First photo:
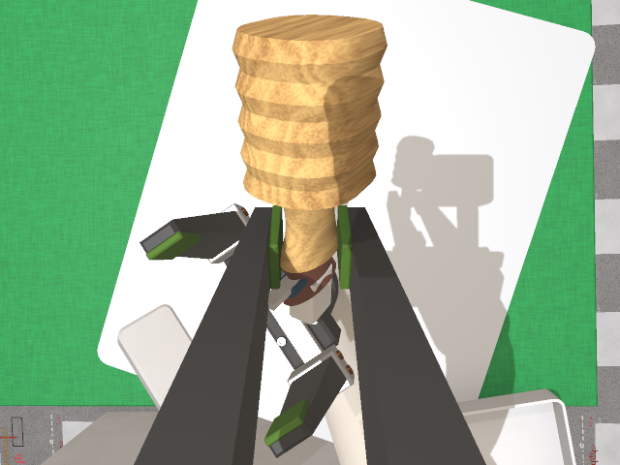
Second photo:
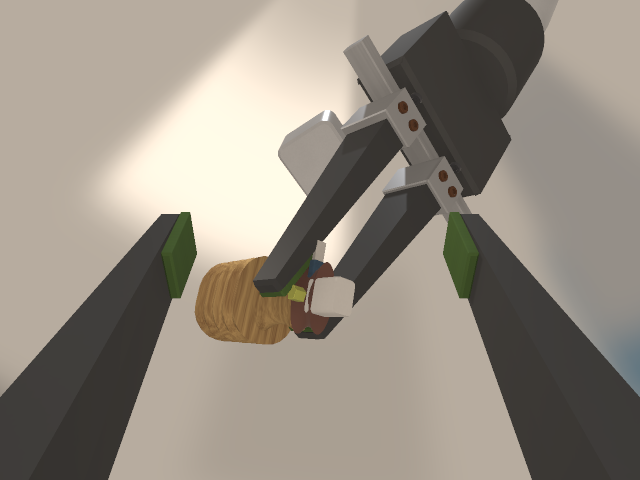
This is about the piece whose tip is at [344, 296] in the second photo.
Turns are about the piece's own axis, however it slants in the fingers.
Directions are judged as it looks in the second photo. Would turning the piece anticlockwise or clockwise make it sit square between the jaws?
Clockwise

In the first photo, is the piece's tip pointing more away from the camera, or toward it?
Away

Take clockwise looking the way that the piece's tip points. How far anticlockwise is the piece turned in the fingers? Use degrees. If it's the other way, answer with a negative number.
-31

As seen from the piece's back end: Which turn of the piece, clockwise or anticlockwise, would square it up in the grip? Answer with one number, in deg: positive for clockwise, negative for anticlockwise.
-31
